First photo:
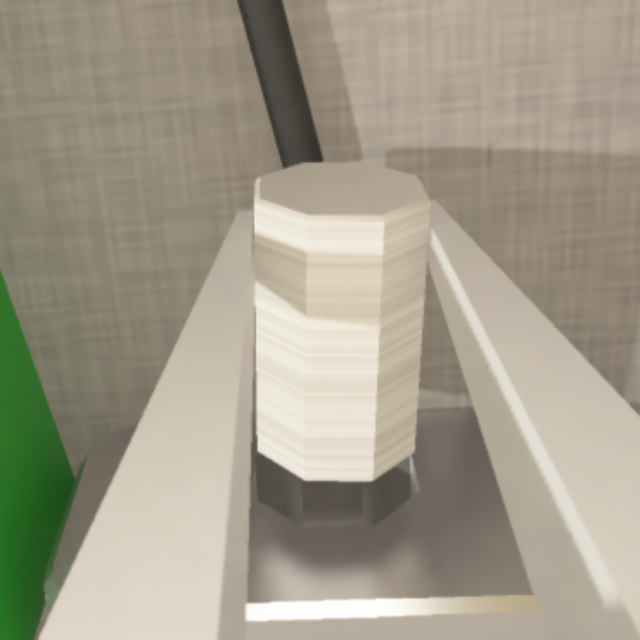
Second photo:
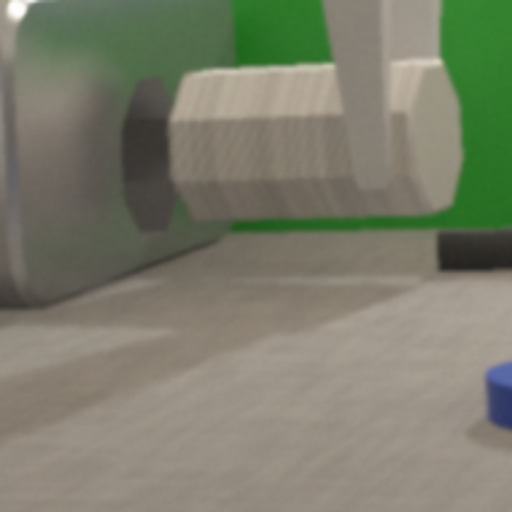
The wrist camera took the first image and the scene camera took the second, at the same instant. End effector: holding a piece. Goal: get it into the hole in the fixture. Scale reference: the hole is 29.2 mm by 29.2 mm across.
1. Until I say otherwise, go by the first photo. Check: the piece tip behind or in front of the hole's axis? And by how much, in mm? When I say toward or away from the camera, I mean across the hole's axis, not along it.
In front, 2 mm
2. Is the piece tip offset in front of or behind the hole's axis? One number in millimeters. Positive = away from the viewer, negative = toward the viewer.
-2
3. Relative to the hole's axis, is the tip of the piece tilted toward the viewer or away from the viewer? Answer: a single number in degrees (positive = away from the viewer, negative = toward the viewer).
2
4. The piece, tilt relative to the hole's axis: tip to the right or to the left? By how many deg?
Left, 3 deg
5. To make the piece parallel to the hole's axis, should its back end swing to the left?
Yes
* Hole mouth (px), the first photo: (333, 473)
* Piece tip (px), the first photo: (333, 436)
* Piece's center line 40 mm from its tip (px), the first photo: (338, 225)
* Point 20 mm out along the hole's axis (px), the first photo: (329, 376)
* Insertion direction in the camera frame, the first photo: [0.08, 0.94, 0.34]
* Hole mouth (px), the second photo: (152, 157)
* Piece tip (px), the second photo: (198, 145)
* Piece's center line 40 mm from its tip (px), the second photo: (403, 137)
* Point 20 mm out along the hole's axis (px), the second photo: (253, 156)
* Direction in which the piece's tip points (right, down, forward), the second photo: [-0.93, 0.05, 0.37]
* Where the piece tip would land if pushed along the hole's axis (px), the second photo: (151, 145)
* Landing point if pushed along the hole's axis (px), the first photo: (335, 480)
